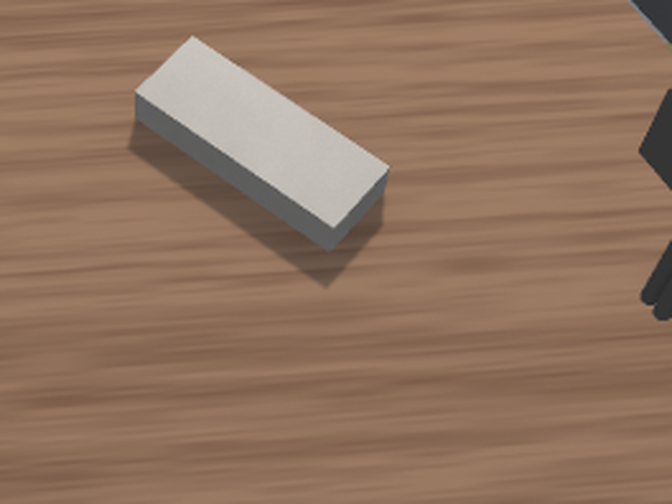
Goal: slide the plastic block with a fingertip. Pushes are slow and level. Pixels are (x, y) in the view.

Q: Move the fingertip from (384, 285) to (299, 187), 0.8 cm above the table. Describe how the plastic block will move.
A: It slides along with almost no turn.
